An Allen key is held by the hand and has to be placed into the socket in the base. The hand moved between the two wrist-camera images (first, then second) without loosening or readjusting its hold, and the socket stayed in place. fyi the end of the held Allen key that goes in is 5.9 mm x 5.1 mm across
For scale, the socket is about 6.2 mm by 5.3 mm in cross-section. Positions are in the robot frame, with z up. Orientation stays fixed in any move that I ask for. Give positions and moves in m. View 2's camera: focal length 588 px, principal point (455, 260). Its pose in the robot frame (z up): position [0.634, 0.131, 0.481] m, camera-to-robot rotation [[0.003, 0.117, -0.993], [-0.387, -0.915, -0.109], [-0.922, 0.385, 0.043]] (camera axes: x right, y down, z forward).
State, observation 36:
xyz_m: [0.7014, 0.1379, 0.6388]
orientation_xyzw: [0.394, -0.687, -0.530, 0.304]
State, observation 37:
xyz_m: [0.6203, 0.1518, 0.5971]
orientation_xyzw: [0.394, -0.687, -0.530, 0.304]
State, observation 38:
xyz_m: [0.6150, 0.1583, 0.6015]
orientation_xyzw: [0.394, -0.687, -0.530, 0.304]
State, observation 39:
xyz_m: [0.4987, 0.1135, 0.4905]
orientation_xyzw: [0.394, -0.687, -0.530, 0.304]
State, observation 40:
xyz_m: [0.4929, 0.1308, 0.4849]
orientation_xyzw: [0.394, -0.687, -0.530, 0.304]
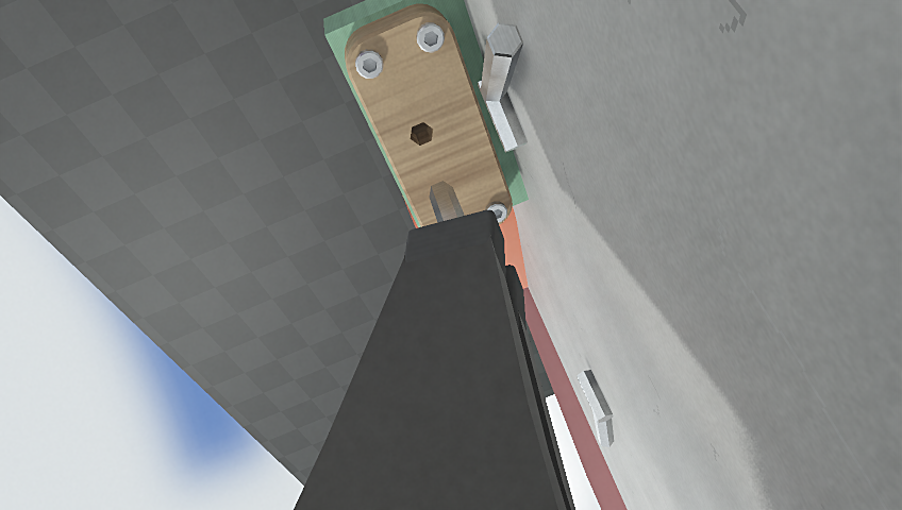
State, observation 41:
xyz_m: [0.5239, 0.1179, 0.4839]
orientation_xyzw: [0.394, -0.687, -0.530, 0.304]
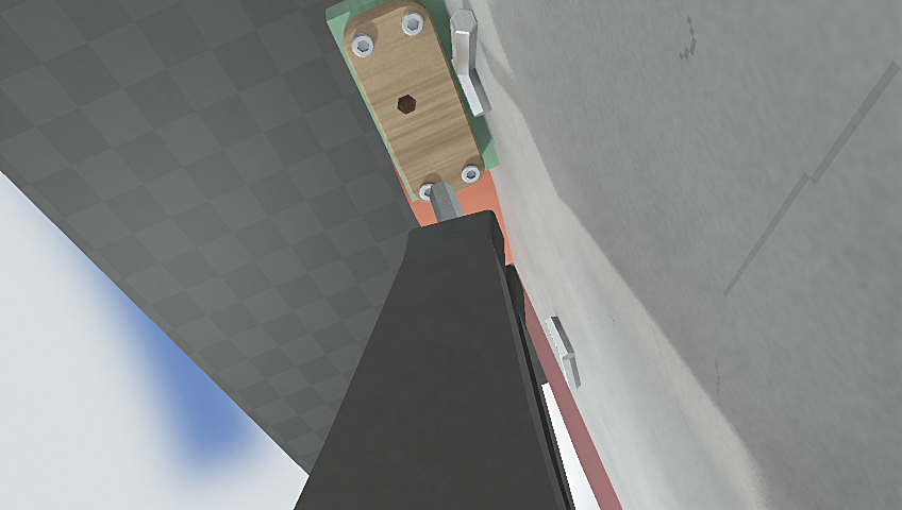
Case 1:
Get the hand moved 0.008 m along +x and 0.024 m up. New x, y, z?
[0.5319, 0.1179, 0.5079]

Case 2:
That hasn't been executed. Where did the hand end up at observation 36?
[0.7014, 0.1379, 0.6388]

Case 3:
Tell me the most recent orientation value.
[0.394, -0.687, -0.530, 0.304]
